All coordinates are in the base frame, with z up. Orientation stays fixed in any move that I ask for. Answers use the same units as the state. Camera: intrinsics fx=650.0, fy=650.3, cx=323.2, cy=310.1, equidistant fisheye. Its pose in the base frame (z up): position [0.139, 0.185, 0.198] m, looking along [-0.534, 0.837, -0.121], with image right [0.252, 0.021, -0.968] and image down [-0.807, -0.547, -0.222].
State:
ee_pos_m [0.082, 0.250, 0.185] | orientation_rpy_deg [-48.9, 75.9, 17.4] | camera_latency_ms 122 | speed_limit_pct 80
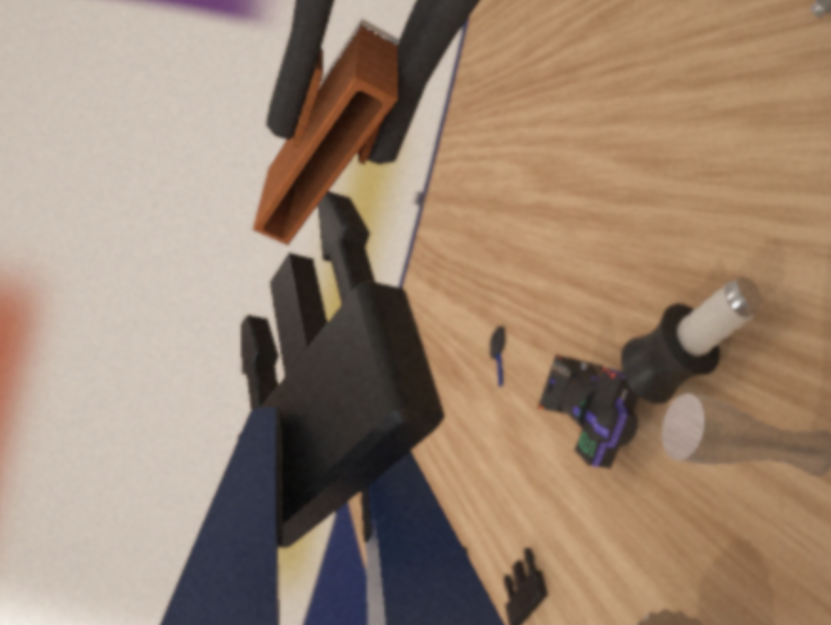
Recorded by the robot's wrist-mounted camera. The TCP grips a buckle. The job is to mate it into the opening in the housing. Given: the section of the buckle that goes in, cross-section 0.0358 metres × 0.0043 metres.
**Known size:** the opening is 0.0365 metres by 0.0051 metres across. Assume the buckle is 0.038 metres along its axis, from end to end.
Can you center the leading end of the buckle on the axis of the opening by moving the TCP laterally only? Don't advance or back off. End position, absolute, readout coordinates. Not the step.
[0.086, 0.249, 0.184]
